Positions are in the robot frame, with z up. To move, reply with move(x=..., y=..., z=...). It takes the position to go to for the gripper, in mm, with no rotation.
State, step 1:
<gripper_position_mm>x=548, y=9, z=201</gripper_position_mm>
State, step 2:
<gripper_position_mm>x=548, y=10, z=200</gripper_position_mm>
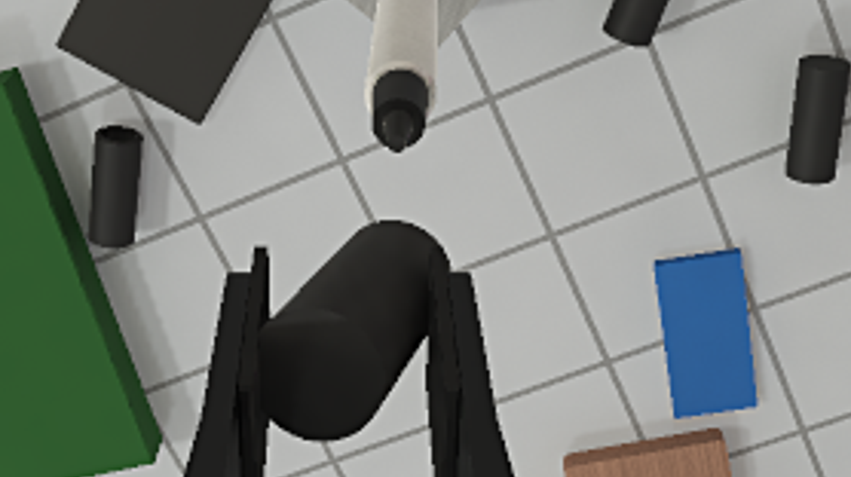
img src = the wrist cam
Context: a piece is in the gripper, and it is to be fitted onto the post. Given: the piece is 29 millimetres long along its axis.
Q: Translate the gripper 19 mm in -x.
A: move(x=529, y=10, z=200)
